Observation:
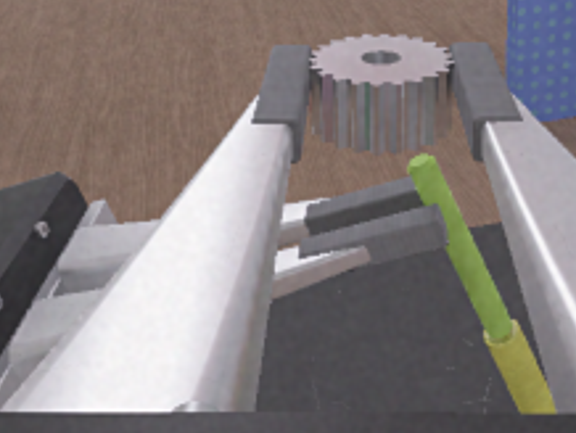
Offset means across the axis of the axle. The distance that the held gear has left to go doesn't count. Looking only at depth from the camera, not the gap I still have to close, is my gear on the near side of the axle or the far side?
It's on the near side.
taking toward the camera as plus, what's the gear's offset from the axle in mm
+31.7 mm
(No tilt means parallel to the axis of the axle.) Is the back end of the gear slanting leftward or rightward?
It slants rightward.
